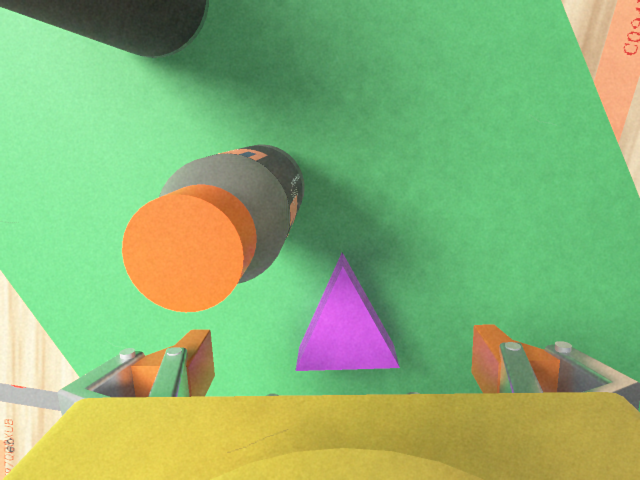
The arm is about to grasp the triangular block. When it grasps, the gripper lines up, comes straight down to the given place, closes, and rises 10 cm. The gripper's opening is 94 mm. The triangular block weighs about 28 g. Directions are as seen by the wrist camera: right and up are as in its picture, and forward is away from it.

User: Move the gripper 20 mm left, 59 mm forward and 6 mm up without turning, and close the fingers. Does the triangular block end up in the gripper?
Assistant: Yes

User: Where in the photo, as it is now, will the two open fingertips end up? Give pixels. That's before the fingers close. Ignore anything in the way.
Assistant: (201, 311) and (392, 308)

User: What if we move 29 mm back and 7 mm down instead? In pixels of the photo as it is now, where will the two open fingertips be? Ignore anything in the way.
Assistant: (190, 400) and (505, 396)

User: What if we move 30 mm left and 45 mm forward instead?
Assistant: (171, 329) and (374, 326)

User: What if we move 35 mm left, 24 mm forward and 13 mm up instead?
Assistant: (142, 307) and (367, 302)

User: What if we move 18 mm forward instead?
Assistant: (222, 342) and (457, 339)
